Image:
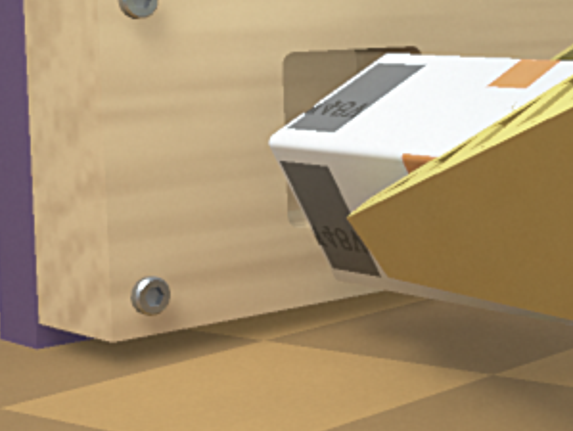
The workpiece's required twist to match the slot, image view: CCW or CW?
CW
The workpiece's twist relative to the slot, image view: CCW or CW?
CCW
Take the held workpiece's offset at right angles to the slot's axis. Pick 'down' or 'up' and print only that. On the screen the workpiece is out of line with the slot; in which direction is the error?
down
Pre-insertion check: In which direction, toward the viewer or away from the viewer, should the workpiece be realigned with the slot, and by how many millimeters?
Away from the viewer, 6.6 mm
